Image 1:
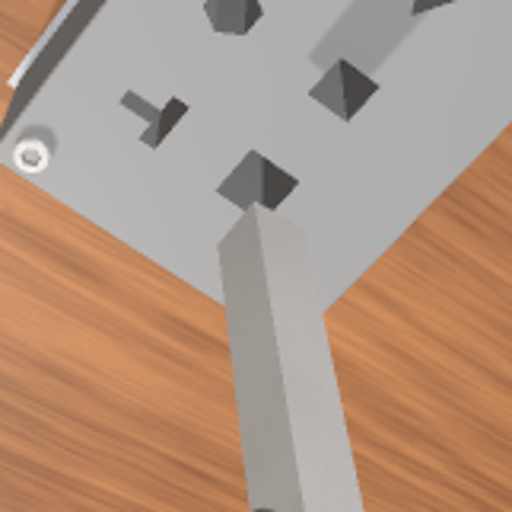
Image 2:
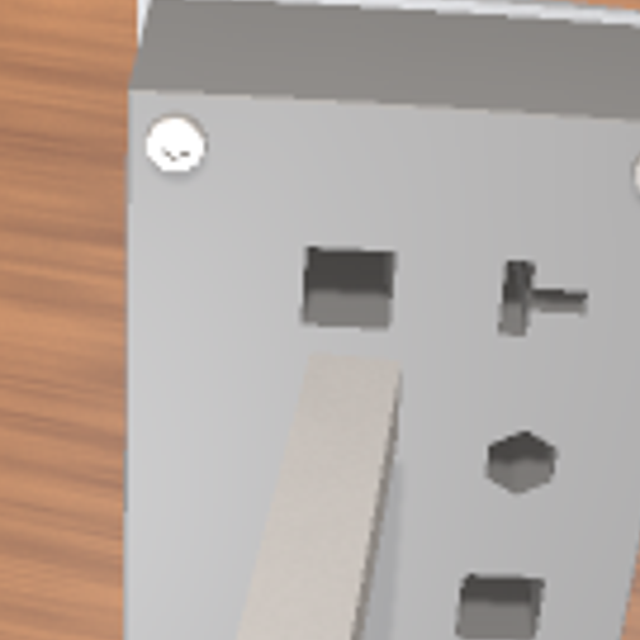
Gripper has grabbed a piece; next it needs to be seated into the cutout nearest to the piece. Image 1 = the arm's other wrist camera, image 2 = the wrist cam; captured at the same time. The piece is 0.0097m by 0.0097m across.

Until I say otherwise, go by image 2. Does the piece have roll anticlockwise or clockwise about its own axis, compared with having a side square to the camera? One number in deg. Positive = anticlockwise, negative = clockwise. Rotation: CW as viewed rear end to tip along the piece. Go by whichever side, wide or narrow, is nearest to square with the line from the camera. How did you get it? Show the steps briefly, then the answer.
Across its tip, its midline runs from (309, 391) to (399, 399)
Square to the camera, that would run from (310, 385) to (398, 404)
So it's rolled about 8° anticlockwise
Final answer: 8

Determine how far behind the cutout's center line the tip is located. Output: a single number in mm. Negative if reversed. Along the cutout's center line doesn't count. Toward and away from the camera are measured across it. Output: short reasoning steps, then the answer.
Image 2: tip at (354, 395), cutout at (348, 288)
Image 1: tip at (261, 236), cutout at (257, 186)
Let g be the gap along the axis, d the offset away from image 2's camera, and s the offset to the right in image 2
s ≈ 0.6 mm
In image 2 it looks 11.4 mm out along the axis: 0.49 g + 0.87 d = 11.4
In image 1 it looks 7.8 mm out along the axis: 0.49 g - 0.73 d - 0.47 s = 7.8
Solving: g = 19.6 mm, d = 2.1 mm
Final answer: 2.1

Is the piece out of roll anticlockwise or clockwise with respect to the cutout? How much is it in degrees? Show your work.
Across its tip, its midline runs from (309, 391) to (399, 399)
Matched to the cutout, that would run from (309, 389) to (399, 400)
So it's rolled about 2° anticlockwise
Final answer: 2° anticlockwise

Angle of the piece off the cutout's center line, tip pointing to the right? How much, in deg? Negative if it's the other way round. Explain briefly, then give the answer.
Tip at (354, 395)
30 mm back along its center line: (318, 565)
If it were straight, that would be at (356, 567)
The difference has a component of 38.0 px to the left
At about 10.63 px/mm, that's 38.0 / 10.63 = 3.6 mm
Its rear end leans asin(3.6 / 30) = 7° that way, so its tip points to the right
Final answer: 7
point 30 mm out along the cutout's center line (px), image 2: (349, 433)
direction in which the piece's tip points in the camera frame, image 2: [0.16, -0.54, 0.83]
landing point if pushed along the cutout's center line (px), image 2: (353, 304)
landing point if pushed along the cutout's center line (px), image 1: (261, 175)
